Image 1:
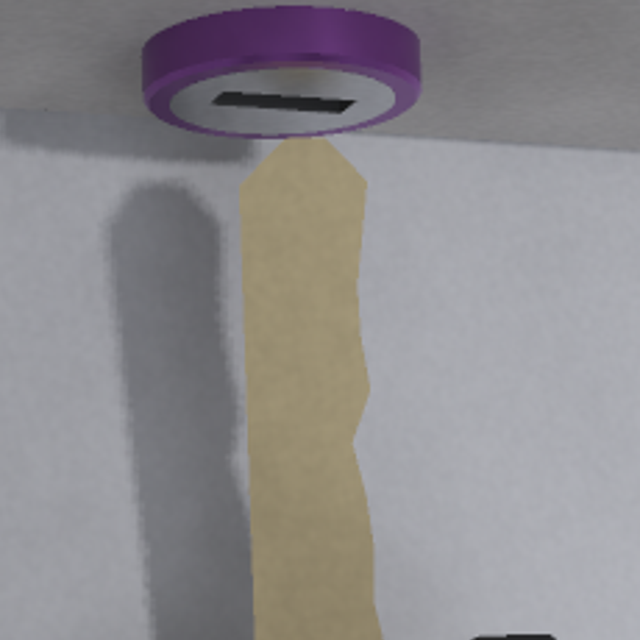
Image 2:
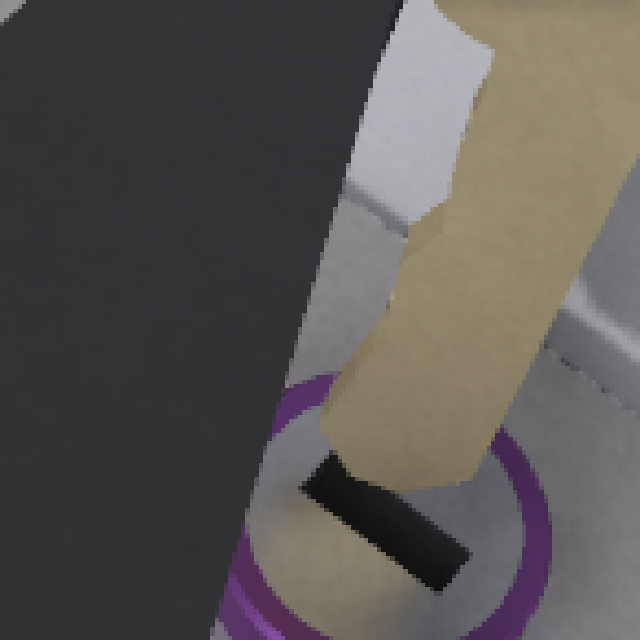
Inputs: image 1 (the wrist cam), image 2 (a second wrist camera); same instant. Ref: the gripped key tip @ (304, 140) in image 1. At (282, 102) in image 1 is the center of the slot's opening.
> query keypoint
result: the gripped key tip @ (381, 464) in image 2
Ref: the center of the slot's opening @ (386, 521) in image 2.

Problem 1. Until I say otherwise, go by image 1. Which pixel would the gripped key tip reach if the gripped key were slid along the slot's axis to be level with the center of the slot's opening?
(303, 109)
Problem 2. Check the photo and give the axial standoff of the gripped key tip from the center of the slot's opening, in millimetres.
2.1 mm
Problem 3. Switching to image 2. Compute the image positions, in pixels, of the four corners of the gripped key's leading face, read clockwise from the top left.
(363, 436), (411, 452), (399, 493), (351, 476)
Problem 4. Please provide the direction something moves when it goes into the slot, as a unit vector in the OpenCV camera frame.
[-0.37, 0.55, 0.75]
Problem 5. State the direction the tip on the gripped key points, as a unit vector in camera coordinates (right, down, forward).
[-0.39, 0.66, 0.64]
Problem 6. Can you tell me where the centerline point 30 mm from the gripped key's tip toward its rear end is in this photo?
(560, 94)
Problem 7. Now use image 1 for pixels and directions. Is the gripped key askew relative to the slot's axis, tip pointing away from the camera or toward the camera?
Toward
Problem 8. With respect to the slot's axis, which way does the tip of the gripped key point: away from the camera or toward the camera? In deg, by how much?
Toward, 9°
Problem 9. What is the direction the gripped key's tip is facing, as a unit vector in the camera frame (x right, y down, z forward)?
[-0.04, -1.00, 0.08]
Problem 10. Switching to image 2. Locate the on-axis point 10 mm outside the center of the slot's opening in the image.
(434, 434)
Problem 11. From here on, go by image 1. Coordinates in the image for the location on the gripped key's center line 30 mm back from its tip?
(321, 600)
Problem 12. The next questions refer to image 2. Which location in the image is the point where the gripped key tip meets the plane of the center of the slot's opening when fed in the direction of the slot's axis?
(371, 482)
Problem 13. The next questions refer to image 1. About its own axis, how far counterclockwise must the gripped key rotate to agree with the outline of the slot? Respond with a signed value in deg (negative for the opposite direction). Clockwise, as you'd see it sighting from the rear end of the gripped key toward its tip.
-20
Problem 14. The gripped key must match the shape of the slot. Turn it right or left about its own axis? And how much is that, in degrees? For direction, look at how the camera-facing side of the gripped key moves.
Right, 20°
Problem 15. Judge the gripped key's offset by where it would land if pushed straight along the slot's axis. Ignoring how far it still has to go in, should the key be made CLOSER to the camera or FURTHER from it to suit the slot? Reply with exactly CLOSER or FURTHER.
CLOSER
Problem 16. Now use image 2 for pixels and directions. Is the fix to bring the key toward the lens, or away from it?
Toward the lens, 1.6 mm.
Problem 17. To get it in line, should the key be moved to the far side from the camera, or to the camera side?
To the camera side, 1.6 mm.
